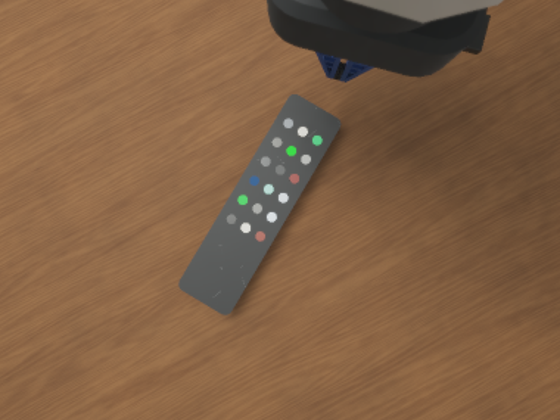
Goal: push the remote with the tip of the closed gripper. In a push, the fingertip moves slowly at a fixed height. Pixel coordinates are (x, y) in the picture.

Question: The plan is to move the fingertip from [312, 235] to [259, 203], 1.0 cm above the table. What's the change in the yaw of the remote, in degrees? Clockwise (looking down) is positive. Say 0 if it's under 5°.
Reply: 0
